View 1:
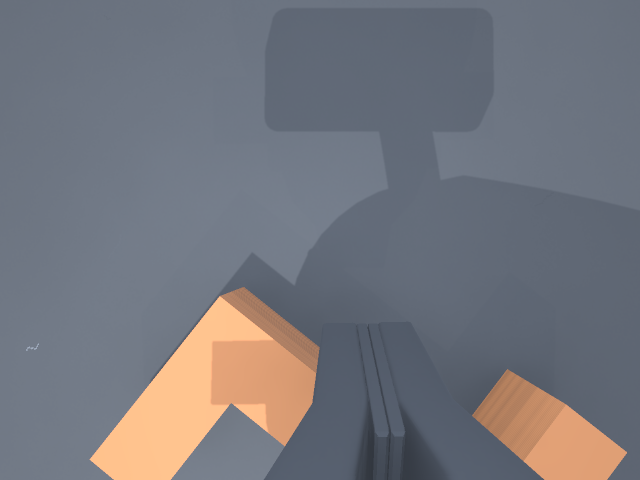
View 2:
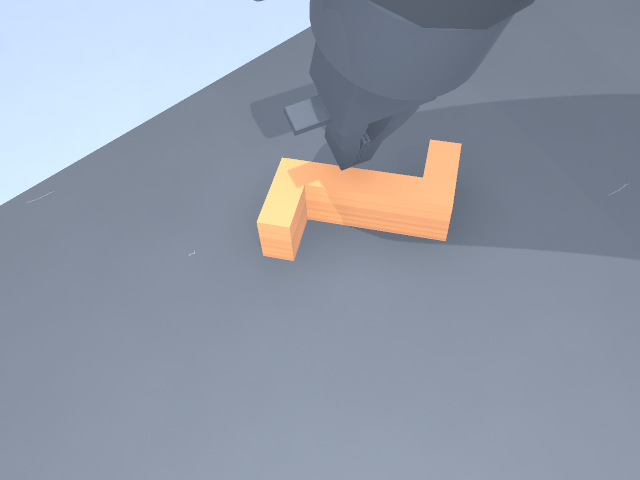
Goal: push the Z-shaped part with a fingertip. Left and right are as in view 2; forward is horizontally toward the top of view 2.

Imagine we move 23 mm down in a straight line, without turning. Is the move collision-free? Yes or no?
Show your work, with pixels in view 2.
Path of the gripper's tip: (347, 147) to (347, 174)
Height above the table: 37 mm to 14 mm
After 1 mm, a finger hits the Z-shaped part at (351, 168).
Answer: No
